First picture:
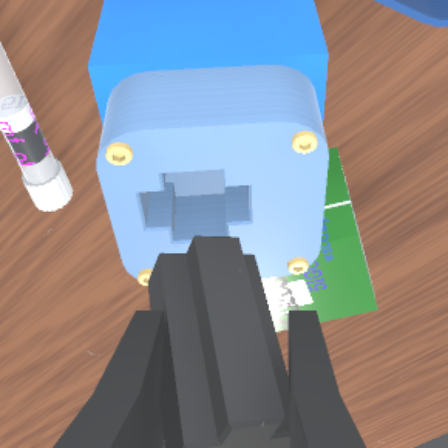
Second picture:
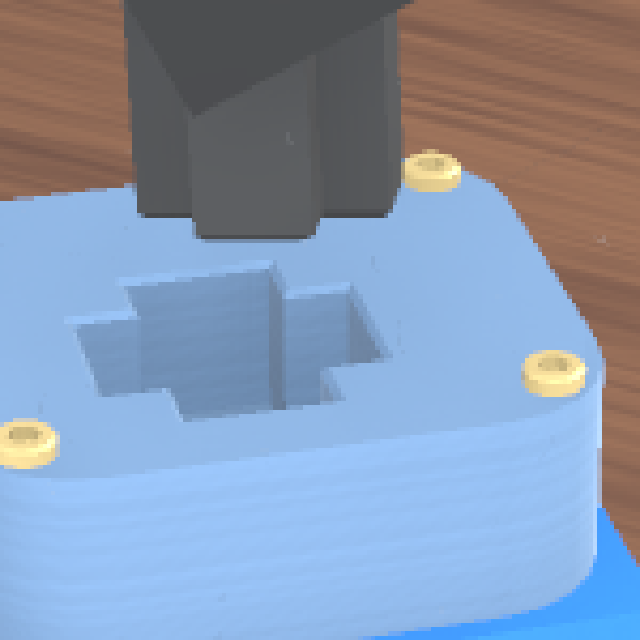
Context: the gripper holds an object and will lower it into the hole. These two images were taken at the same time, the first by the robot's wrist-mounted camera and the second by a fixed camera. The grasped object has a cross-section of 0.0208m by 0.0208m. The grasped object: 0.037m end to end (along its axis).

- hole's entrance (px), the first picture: (196, 209)
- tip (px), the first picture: (201, 265)
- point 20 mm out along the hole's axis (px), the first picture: (195, 290)
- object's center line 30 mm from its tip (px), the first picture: (229, 412)
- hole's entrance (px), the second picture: (228, 338)
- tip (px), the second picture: (272, 201)
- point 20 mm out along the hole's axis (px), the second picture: (223, 122)
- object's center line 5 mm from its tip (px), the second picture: (269, 143)
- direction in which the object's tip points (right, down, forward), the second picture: [0.03, 0.94, 0.35]
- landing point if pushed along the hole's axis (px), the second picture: (274, 327)
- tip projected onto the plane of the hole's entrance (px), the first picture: (201, 220)

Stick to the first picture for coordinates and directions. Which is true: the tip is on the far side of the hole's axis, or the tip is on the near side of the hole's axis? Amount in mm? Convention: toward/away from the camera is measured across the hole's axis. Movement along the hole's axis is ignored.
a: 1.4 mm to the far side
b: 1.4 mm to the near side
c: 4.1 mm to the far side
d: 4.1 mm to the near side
c

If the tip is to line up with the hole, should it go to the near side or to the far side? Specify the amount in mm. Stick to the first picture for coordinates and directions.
near side, 4.1 mm

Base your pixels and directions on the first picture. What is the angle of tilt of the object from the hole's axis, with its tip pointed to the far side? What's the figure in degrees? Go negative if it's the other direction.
1

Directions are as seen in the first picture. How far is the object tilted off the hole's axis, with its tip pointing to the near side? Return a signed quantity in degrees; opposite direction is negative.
-1

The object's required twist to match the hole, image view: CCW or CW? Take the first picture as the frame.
CCW

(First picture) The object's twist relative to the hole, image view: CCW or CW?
CW

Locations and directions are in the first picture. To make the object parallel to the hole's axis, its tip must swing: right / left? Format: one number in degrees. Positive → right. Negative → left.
9

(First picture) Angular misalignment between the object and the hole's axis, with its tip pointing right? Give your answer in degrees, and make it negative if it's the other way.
-9

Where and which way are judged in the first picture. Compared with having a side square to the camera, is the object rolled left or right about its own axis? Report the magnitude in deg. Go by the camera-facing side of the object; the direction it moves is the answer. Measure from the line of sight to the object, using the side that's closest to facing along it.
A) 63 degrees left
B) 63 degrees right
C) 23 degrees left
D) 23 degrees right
D

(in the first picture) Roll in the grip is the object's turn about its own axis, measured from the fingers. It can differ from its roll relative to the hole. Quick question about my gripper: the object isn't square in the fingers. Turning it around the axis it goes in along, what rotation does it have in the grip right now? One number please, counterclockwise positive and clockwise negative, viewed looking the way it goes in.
-21°

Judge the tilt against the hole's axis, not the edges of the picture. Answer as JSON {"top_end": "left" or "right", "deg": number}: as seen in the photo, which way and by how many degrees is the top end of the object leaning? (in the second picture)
{"top_end": "left", "deg": 2}

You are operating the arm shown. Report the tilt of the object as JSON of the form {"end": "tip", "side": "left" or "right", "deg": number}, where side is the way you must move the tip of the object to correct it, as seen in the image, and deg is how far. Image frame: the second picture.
{"end": "tip", "side": "left", "deg": 2}
